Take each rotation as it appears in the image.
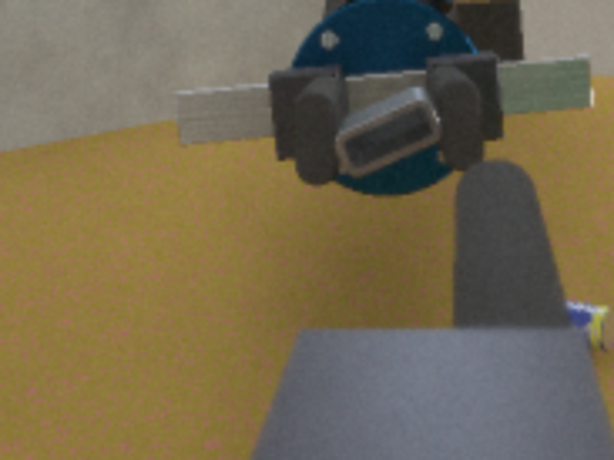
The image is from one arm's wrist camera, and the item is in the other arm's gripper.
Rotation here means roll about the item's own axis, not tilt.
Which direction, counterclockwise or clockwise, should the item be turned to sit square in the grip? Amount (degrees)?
19 deg clockwise

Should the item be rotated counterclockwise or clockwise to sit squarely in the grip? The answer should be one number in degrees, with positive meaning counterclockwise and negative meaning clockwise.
-19
